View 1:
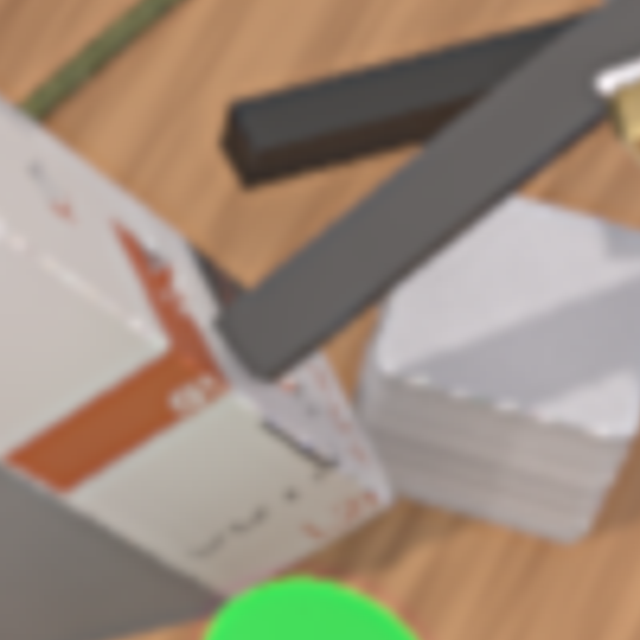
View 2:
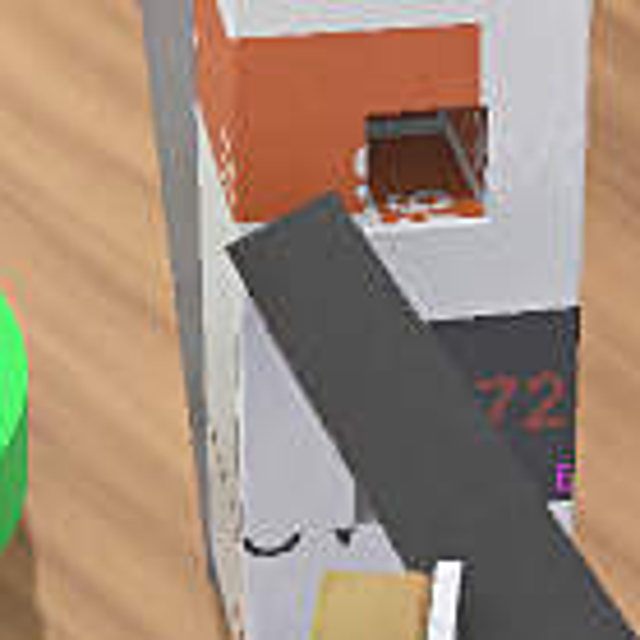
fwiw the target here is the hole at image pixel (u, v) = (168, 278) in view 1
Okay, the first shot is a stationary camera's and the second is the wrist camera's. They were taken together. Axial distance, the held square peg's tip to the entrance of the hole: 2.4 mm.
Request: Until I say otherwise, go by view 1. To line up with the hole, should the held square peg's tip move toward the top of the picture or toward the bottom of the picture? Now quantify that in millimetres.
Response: Up, 13.4 mm
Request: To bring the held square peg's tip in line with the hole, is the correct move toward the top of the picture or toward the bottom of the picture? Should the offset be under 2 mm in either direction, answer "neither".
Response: Up
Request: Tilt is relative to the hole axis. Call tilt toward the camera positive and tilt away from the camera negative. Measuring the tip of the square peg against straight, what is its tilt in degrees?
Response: +4.4°
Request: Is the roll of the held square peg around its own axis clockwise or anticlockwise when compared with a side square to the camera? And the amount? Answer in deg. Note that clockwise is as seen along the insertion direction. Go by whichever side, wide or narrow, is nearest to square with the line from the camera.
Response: Hard to tell from this view: somewhere between 34.0 degrees clockwise and 4.0 degrees anticlockwise. A closer look or another angle would help.
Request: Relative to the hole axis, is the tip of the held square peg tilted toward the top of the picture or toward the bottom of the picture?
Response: Down
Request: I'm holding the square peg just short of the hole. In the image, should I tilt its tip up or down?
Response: Up
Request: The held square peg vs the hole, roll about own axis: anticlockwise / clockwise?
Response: Anticlockwise
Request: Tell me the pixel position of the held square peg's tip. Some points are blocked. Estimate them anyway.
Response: (240, 355)
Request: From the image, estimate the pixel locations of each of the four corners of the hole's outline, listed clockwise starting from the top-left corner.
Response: (134, 232), (172, 260), (203, 324), (165, 296)
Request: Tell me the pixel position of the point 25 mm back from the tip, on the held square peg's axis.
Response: (396, 230)
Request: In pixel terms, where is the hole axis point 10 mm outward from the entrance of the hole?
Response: (233, 235)
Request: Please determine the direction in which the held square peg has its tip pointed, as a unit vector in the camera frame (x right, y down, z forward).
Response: [-0.72, 0.61, 0.34]
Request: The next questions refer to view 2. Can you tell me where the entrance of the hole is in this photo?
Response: (427, 168)
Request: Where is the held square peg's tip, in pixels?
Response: (299, 260)
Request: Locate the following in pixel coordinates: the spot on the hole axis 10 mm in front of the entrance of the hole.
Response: (450, 219)
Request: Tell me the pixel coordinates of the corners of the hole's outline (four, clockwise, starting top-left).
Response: (366, 117), (489, 107), (487, 218), (366, 229)
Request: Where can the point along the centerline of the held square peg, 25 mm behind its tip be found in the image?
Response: (389, 404)
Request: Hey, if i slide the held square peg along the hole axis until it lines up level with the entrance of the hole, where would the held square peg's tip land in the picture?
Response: (295, 248)
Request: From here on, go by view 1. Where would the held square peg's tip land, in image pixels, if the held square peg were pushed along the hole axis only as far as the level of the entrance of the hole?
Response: (225, 365)
